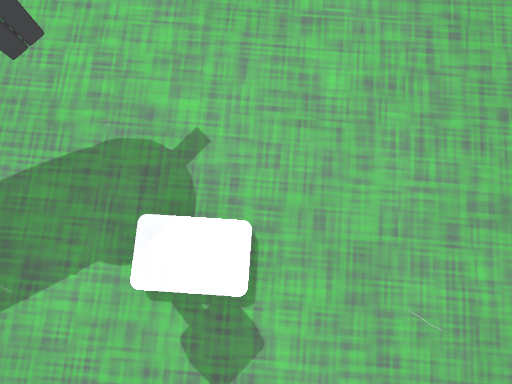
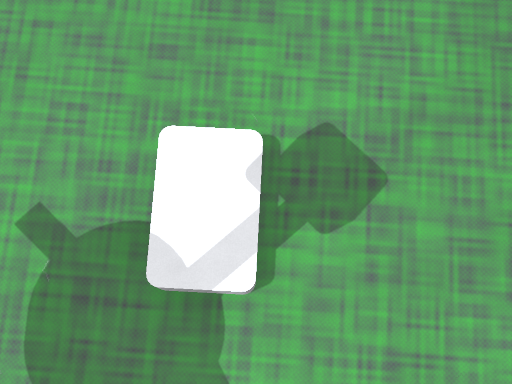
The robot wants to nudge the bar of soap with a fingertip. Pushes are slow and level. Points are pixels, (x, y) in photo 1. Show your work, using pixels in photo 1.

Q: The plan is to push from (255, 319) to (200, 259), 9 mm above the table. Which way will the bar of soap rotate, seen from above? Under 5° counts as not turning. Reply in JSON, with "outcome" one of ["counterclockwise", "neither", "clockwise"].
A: Center of mass: (194, 254)
The line of the push goes through the center of mass.
The fingertip meets that side 40° from head-on, so it slides along it, and the force ends up right of the center of mass.
That turns it counterclockwise.
Answer: {"outcome": "counterclockwise"}
